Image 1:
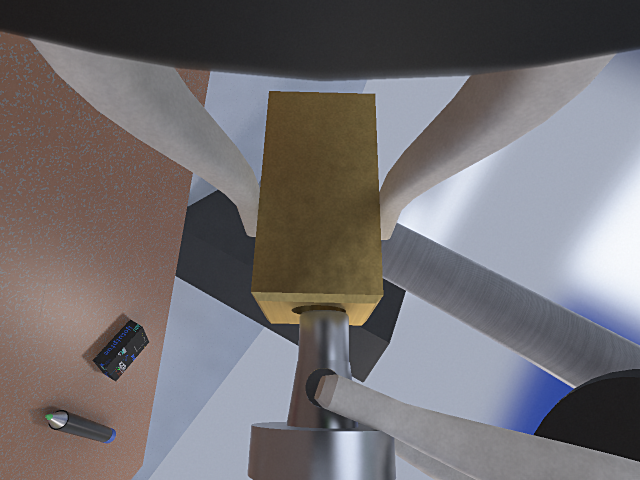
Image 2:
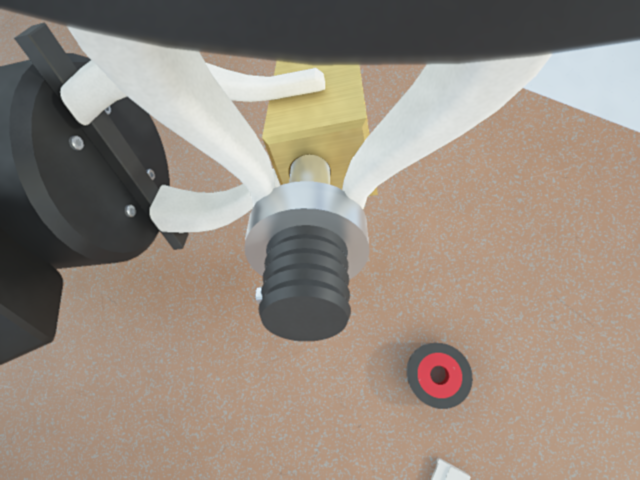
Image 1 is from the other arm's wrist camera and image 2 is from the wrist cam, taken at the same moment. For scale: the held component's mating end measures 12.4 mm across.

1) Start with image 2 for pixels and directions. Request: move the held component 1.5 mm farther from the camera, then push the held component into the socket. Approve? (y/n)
Yes. It's already straight, so go ahead.
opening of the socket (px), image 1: x=318, y=311
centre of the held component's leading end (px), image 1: x=324, y=314
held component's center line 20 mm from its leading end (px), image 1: x=322, y=400
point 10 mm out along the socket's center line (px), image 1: x=317, y=352
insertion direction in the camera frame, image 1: [0.02, -0.93, 0.38]
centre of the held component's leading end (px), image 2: x=310, y=170
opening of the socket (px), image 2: x=309, y=172
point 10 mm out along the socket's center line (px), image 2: x=308, y=192
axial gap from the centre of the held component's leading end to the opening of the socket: 0.8 mm
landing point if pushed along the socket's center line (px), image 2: x=310, y=168
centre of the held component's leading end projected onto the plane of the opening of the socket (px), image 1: x=324, y=311
